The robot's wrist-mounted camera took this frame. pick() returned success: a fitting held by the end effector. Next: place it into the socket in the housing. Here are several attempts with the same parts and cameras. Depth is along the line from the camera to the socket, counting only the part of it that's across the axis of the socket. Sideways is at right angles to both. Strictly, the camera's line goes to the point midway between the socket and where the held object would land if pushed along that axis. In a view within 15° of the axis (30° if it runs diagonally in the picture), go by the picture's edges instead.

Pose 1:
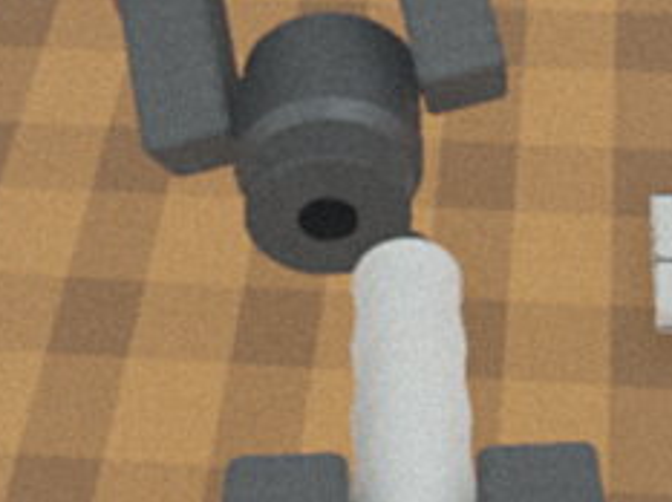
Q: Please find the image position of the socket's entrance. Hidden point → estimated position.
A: [328, 219]

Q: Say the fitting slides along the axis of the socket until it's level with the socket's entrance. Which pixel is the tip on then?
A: [404, 205]

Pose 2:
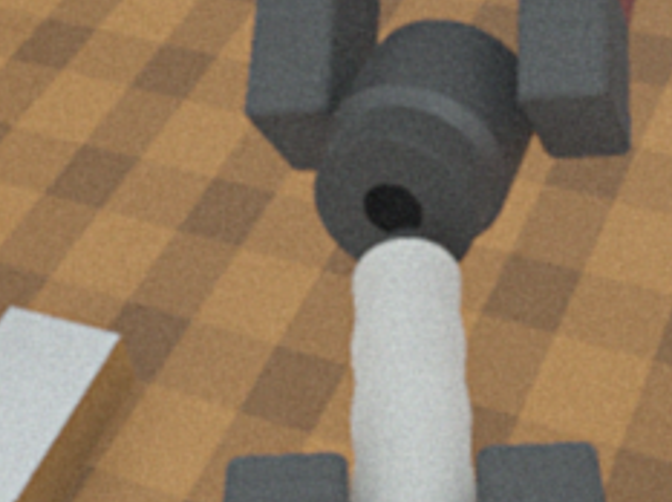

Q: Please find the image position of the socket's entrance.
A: [392, 209]

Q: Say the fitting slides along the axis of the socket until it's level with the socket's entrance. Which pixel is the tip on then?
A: [415, 231]

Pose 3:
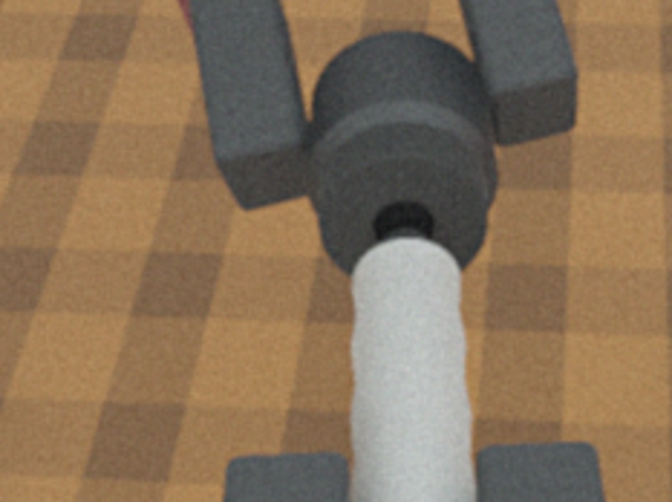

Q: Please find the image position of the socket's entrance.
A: [403, 225]

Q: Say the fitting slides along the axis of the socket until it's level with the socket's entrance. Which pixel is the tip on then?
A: [404, 226]

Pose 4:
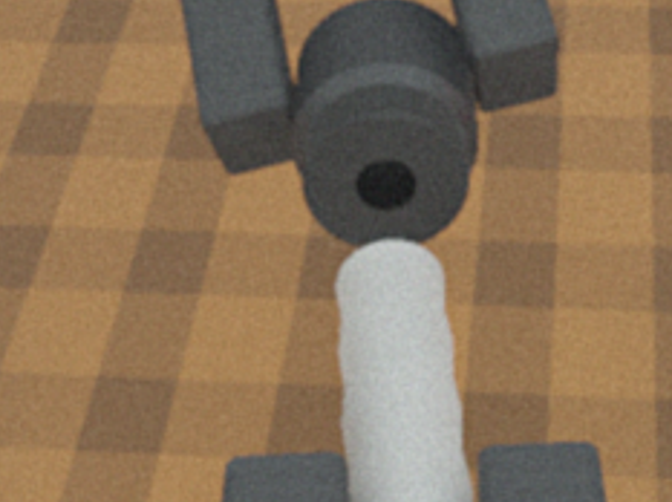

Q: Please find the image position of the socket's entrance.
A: [386, 185]

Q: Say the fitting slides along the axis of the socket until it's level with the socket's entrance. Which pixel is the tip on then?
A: [386, 199]

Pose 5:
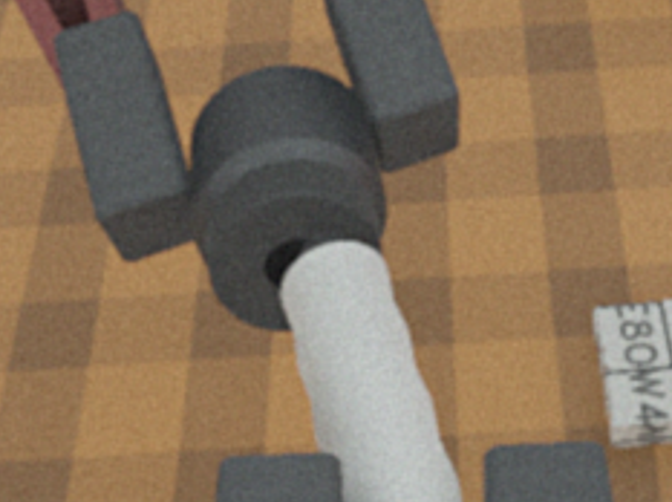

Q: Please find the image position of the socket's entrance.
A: [296, 265]

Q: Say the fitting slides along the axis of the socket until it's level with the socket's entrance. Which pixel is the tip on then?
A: [324, 243]

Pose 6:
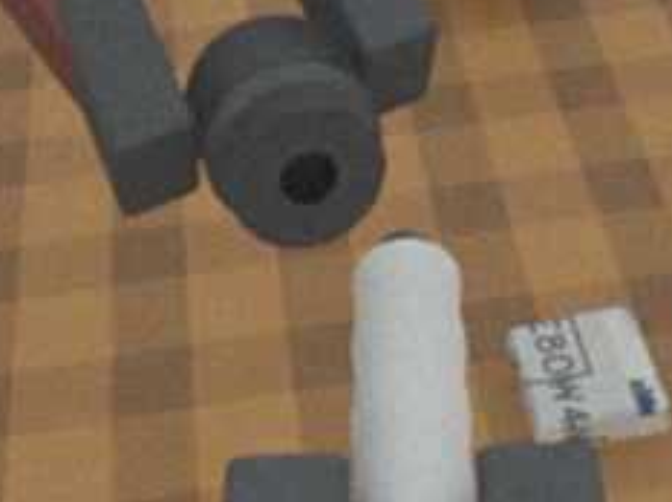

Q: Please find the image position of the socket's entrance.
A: [309, 178]

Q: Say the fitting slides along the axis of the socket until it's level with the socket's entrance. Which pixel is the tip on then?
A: [362, 170]

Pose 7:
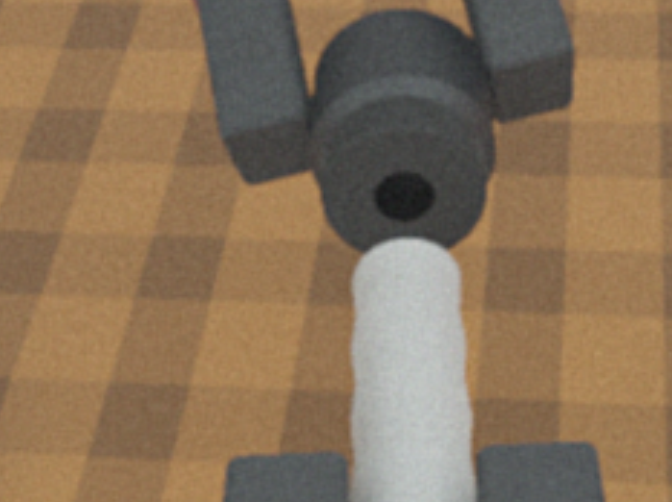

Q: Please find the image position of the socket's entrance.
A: [404, 196]

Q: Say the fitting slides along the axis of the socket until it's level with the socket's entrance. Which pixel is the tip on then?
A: [404, 196]

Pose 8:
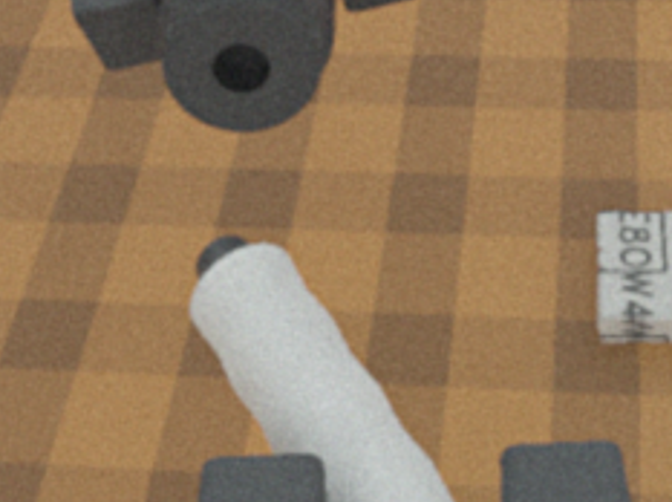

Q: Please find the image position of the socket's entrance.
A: [241, 68]

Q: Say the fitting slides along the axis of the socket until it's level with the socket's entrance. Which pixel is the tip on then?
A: [242, 96]
